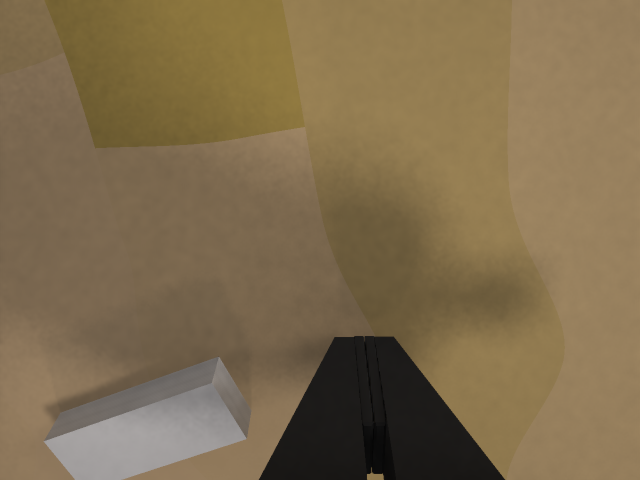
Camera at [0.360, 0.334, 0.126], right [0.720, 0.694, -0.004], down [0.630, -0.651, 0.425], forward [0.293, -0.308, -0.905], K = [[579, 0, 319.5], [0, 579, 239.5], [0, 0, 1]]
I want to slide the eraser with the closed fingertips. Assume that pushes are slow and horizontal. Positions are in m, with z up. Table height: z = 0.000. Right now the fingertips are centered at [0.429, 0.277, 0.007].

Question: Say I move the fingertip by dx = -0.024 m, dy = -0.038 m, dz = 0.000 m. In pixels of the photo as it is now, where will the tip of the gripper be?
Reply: [193, 392]

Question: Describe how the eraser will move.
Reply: It slides, and turns counterclockwise by about 5° (seen from above).
